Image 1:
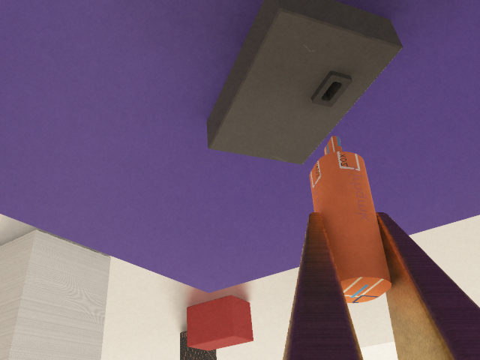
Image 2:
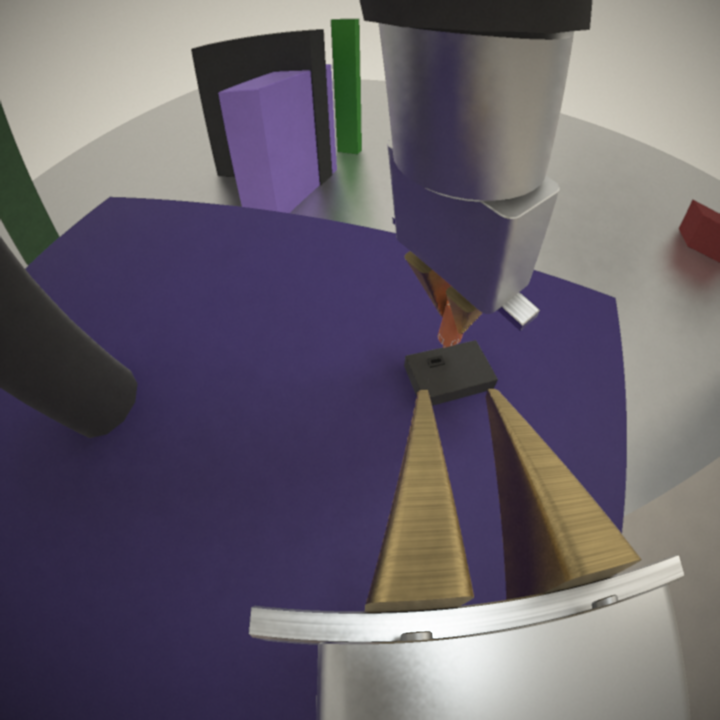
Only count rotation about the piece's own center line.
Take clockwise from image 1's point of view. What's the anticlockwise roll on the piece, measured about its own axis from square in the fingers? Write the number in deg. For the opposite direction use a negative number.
-13
